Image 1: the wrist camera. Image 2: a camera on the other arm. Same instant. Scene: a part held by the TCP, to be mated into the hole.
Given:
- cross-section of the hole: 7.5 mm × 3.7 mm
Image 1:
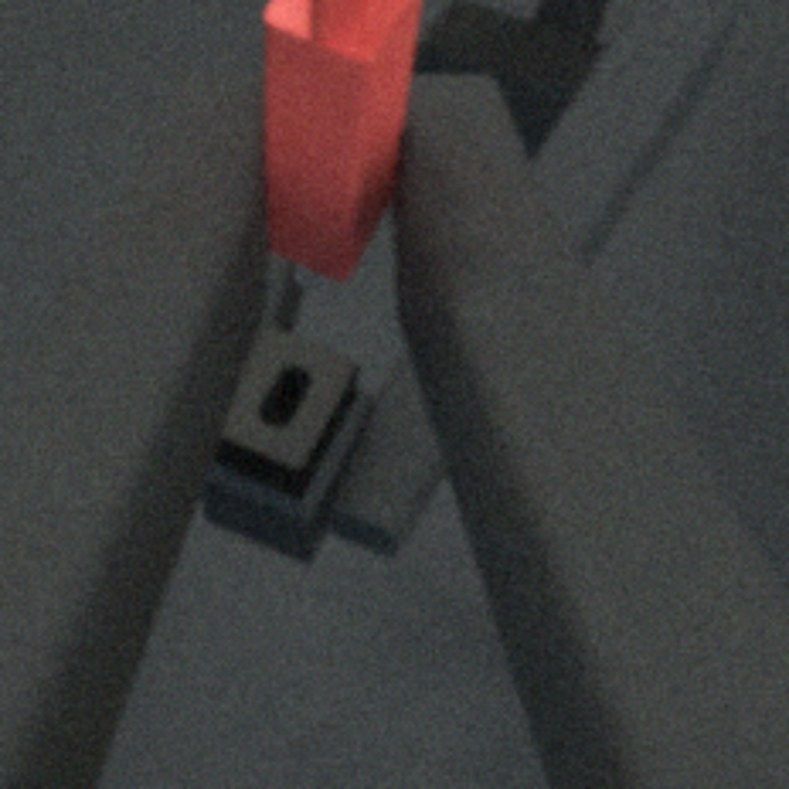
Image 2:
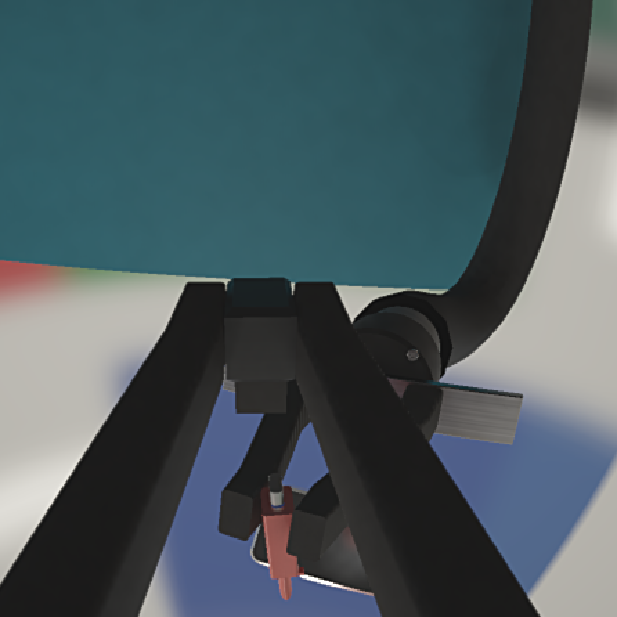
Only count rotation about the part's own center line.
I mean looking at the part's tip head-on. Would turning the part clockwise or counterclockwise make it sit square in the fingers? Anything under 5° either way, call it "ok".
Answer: Clockwise
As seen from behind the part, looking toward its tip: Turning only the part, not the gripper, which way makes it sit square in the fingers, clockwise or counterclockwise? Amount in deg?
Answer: Counterclockwise, 26°
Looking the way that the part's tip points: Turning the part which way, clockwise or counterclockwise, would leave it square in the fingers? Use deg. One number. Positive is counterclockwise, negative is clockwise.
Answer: 26
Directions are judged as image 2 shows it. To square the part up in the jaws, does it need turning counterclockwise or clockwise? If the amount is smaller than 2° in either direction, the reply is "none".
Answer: Clockwise
